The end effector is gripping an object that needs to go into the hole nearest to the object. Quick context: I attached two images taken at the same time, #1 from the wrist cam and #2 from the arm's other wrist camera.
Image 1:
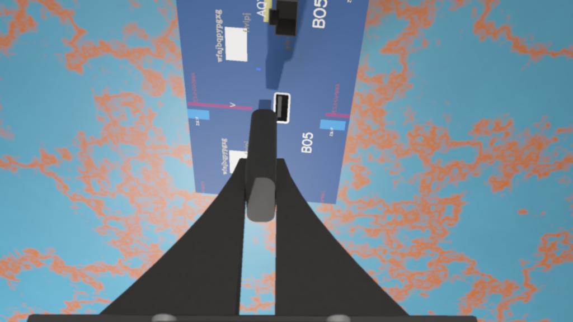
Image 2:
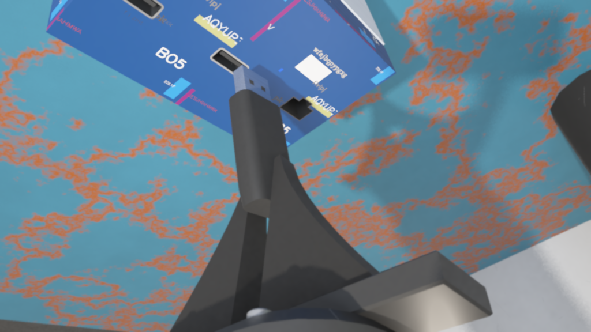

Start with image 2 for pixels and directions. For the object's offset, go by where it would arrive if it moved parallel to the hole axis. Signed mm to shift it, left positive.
6.1 mm
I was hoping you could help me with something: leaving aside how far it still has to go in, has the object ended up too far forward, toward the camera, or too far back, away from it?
forward
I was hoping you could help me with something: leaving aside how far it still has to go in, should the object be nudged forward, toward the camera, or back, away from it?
back
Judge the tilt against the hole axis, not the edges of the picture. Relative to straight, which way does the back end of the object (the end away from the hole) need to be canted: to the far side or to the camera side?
Camera side
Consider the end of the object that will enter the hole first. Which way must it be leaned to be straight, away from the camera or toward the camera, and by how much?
Away from the camera, 5.2°
